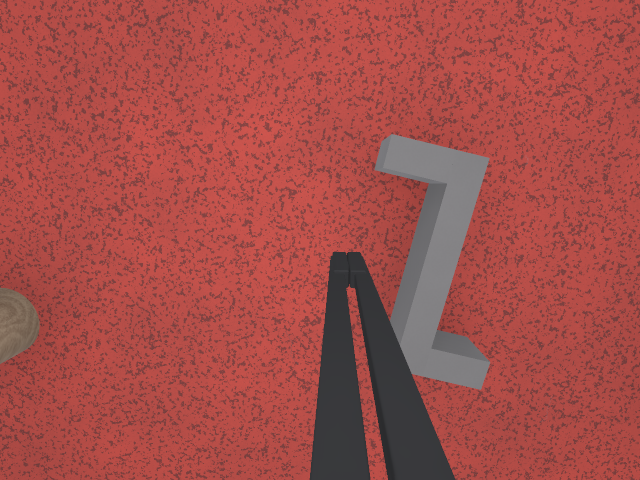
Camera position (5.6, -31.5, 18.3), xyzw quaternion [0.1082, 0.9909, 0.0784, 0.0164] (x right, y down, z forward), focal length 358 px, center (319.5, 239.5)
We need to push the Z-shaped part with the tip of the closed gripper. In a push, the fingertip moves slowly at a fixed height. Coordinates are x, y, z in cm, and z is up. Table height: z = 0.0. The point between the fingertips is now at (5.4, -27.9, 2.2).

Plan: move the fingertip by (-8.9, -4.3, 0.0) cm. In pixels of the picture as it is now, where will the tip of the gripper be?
(529, 119)

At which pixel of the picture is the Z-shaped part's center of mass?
(429, 262)

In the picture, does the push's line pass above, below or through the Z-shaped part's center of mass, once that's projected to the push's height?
Above it

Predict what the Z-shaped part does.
It slides, and turns clockwise by about 30° (seen from above).

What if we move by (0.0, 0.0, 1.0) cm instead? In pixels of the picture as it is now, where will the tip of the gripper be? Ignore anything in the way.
(347, 264)

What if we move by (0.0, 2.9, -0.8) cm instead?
(357, 311)

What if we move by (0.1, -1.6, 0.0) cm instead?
(337, 225)

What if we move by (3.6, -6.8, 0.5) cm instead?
(231, 125)
